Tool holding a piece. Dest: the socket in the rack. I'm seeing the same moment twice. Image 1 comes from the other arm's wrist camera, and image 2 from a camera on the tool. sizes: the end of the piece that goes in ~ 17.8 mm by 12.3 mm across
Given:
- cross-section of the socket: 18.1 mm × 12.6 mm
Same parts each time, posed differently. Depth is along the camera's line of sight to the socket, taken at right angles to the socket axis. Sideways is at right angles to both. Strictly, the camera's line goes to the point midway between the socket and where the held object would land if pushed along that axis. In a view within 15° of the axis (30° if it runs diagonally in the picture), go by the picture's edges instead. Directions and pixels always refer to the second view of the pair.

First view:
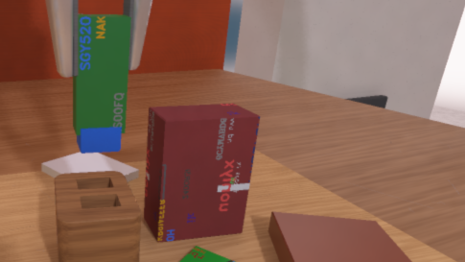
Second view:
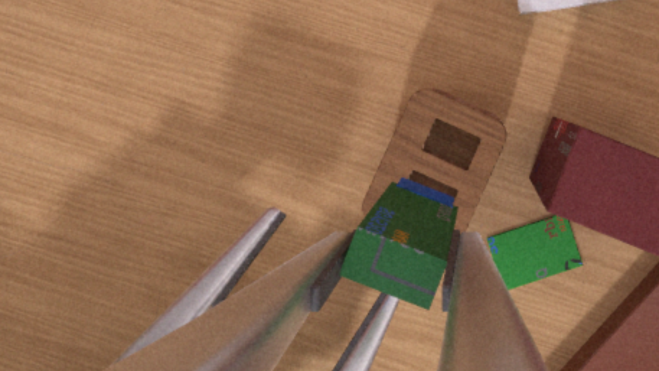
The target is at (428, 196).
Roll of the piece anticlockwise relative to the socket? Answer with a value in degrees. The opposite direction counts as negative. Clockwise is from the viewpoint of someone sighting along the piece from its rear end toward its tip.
3

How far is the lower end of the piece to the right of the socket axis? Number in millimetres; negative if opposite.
0

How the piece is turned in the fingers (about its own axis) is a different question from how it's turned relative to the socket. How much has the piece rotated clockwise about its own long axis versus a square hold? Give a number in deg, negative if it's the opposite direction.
21

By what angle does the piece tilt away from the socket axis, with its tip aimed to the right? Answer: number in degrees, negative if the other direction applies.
1

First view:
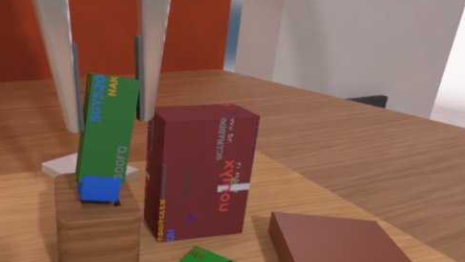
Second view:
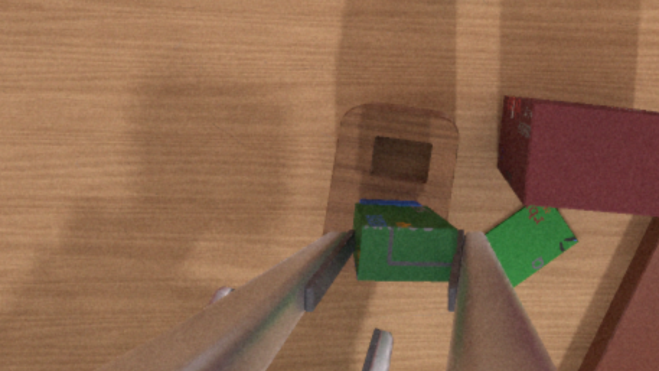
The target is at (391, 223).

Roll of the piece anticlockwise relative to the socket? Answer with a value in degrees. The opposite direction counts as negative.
4

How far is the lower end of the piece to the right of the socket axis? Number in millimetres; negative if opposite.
-1

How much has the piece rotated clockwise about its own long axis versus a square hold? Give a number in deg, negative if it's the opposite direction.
4

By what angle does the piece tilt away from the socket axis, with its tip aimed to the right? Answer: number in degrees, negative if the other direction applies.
-9

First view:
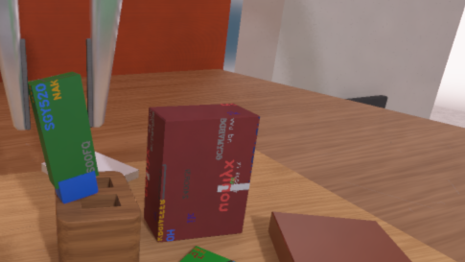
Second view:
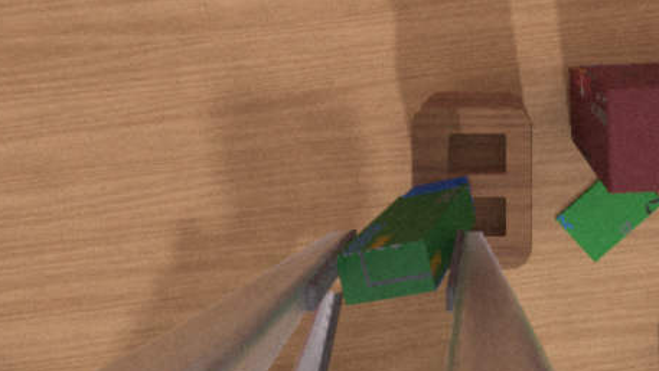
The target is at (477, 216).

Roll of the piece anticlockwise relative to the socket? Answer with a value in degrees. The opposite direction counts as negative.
14

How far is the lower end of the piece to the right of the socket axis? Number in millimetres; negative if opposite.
-11

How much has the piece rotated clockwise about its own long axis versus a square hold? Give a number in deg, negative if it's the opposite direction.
-13

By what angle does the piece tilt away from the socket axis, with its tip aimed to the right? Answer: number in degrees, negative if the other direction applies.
9

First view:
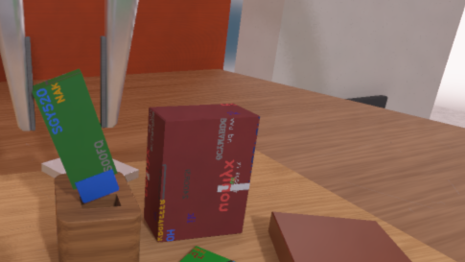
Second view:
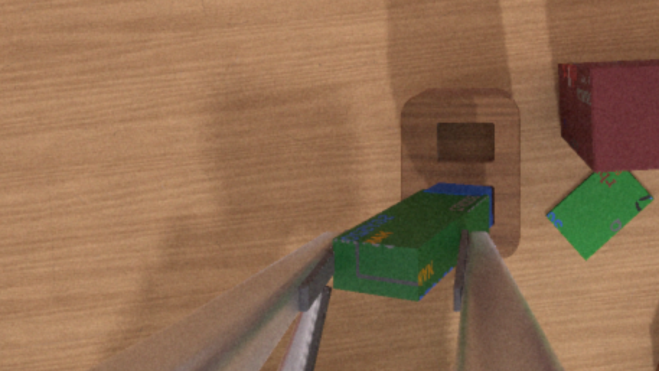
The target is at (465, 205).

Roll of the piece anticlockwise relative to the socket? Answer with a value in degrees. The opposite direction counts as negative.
0

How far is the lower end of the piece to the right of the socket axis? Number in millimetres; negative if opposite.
0

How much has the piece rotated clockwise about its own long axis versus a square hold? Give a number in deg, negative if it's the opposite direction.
0

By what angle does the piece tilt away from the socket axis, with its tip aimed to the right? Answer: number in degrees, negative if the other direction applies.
19

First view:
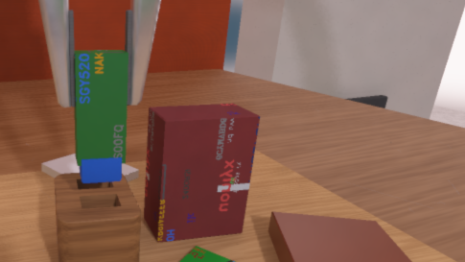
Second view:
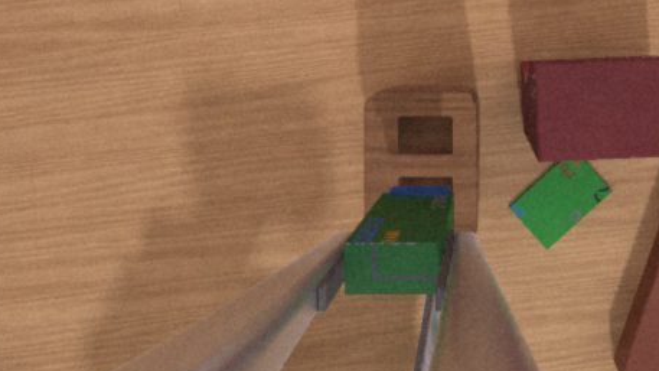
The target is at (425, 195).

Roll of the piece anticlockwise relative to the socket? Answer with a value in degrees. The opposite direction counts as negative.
0

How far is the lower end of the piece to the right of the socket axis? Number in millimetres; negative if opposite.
0

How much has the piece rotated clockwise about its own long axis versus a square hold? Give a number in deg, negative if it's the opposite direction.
0

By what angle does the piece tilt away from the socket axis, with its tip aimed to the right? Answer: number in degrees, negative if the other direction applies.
0

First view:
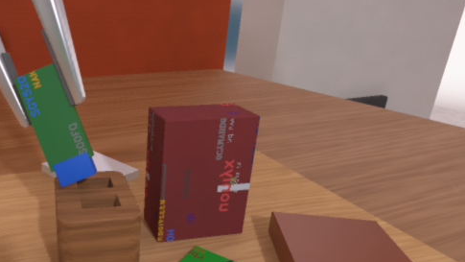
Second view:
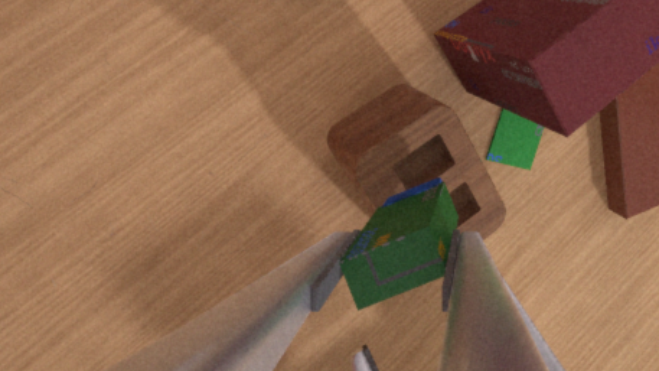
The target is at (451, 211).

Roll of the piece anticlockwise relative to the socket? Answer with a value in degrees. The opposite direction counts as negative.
-8

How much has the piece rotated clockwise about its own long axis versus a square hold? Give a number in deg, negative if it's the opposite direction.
-22
